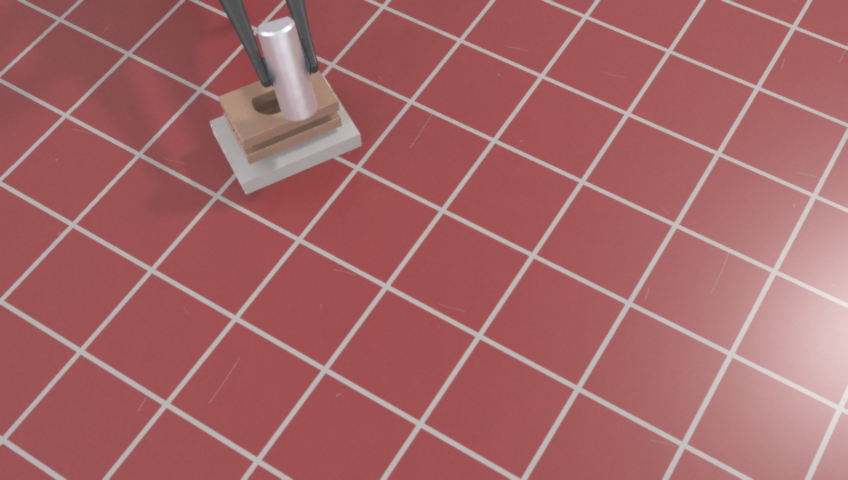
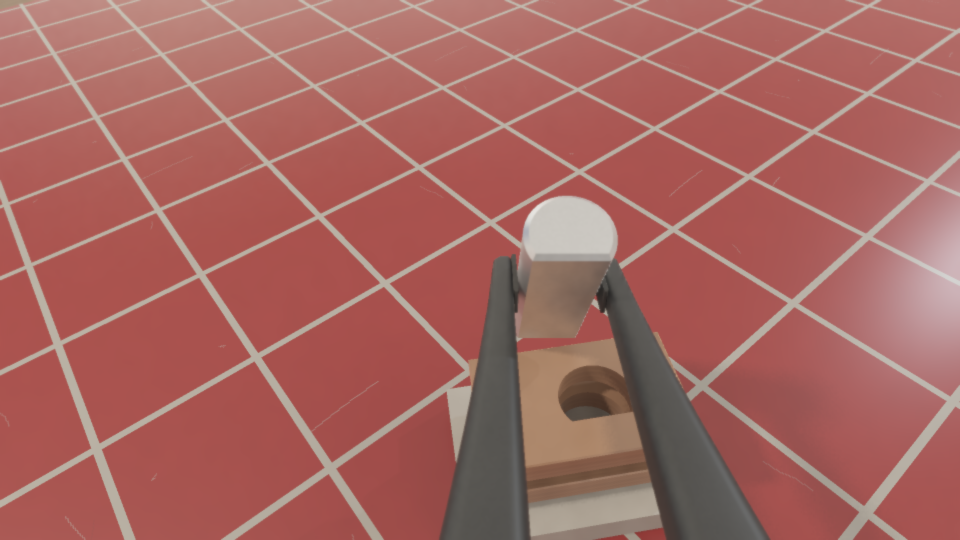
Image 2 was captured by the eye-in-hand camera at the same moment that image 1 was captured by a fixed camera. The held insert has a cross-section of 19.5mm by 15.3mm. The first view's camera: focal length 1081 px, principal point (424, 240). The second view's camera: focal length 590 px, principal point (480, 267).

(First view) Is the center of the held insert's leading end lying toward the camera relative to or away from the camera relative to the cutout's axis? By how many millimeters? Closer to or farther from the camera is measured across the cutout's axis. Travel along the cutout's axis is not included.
toward, 19.2 mm

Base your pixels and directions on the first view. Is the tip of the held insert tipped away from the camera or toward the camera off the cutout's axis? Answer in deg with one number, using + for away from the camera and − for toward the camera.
-19
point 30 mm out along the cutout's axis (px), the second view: (608, 327)
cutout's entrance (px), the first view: (270, 100)
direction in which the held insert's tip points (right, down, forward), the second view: [0.00, 0.42, 0.91]
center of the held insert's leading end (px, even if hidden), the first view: (300, 112)
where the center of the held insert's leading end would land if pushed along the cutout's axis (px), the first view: (302, 121)
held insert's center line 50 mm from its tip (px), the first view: (276, 29)
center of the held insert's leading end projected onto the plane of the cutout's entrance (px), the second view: (544, 337)
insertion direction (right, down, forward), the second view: [0.04, 0.70, 0.71]
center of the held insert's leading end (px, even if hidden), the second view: (545, 320)

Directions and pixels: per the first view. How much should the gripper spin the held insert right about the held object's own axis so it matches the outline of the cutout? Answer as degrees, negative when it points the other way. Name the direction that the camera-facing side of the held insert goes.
9

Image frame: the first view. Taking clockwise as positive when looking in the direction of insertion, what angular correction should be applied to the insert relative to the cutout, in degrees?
-9°

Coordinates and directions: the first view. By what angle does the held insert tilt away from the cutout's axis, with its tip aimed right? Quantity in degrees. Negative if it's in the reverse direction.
4
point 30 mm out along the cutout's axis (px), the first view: (262, 62)
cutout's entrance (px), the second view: (596, 396)

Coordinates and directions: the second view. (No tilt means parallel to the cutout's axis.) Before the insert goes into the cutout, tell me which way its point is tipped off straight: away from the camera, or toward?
Away

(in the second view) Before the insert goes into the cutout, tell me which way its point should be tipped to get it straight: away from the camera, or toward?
Toward
